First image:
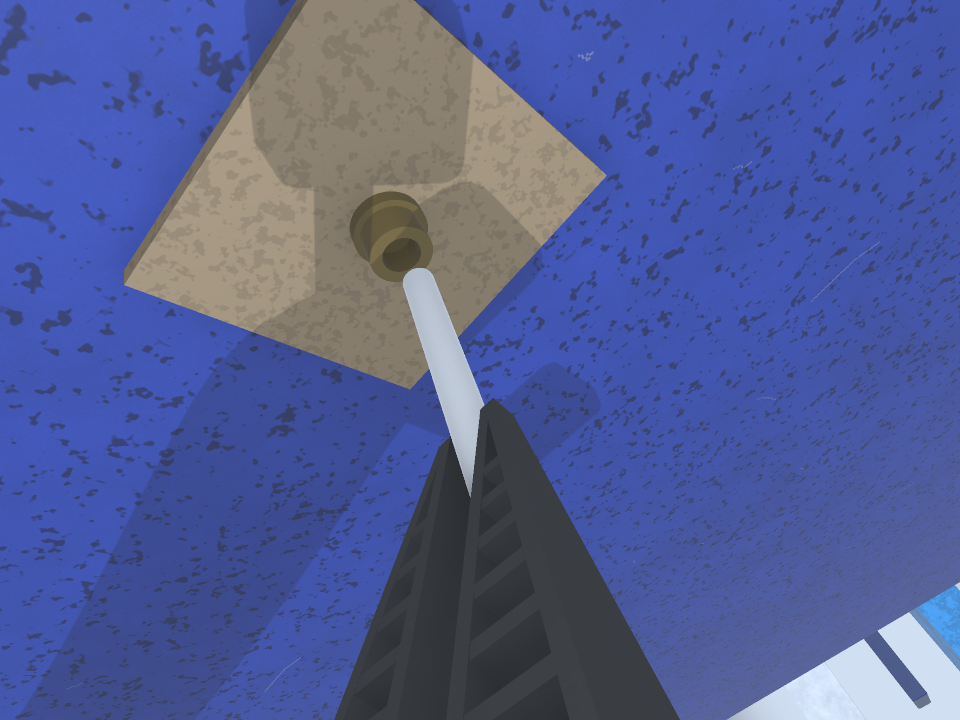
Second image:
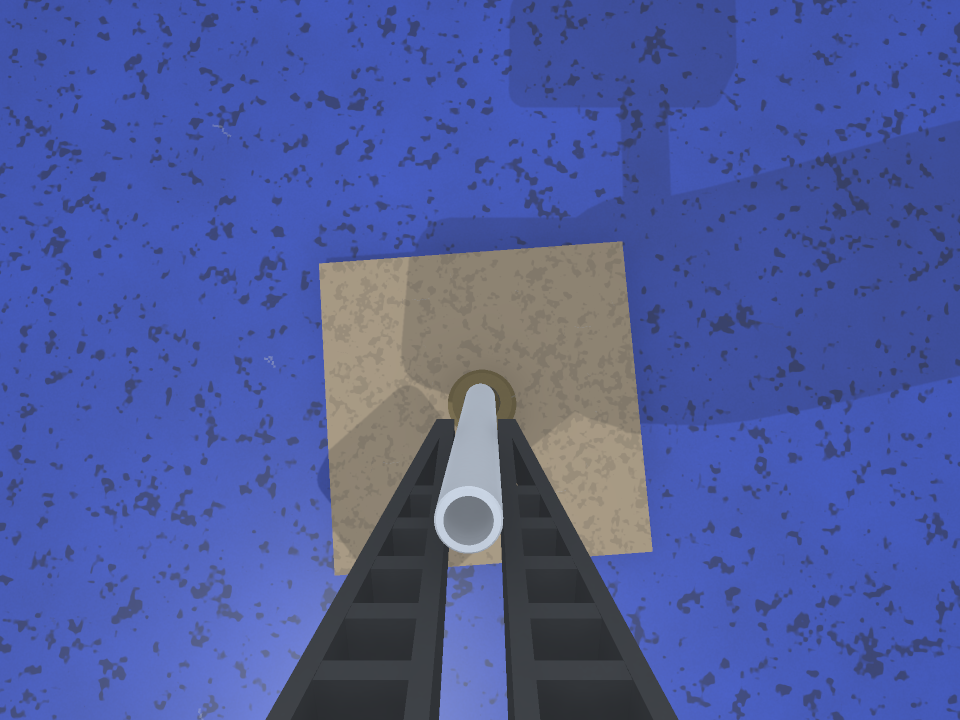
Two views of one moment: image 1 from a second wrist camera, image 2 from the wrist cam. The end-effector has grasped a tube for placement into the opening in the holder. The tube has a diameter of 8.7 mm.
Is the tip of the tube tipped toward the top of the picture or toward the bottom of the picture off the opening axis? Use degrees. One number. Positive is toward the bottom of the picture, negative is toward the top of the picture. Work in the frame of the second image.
-10
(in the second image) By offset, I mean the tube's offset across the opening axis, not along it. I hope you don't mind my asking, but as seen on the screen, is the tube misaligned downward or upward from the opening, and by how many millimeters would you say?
Upward, 0.8 mm
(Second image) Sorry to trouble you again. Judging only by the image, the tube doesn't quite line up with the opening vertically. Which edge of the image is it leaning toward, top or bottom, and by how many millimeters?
Top, 0.8 mm
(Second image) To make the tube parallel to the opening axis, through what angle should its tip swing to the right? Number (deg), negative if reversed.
-1
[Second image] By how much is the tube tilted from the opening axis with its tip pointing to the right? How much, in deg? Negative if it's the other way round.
1
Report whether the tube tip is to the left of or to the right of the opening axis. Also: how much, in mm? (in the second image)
0.5 mm left
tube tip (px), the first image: (418, 281)
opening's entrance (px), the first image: (401, 255)
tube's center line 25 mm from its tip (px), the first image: (436, 332)
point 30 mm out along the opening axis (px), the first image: (434, 321)
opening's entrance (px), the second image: (482, 402)
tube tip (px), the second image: (480, 398)
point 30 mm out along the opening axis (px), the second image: (482, 398)
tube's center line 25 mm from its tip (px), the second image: (479, 411)
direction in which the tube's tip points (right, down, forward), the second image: [0.01, -0.08, 1.00]
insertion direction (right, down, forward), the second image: [0.00, 0.10, 0.99]
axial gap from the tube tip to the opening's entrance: 12.9 mm
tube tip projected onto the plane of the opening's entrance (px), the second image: (480, 400)
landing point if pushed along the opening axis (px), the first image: (405, 255)
